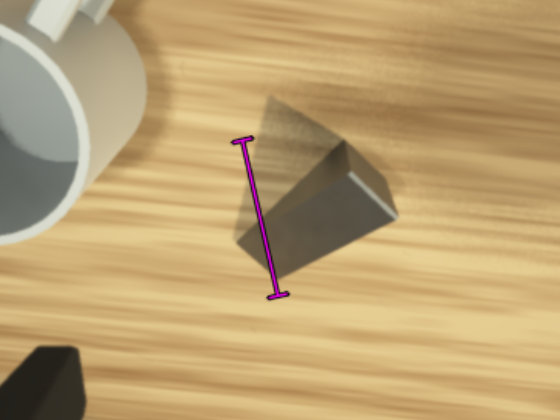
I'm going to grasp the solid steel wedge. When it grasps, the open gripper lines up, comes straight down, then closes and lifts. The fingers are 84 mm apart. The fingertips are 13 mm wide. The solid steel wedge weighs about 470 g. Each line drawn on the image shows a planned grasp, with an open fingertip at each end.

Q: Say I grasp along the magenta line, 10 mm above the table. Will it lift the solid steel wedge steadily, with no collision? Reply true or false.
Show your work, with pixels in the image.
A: Open fingertips: [242, 140] and [278, 295]
Way in: clear.
The fingers overlap it by 9 mm from their tips.
They meet a corner or a slope.
That's too steep for friction to hold.
Answer: false
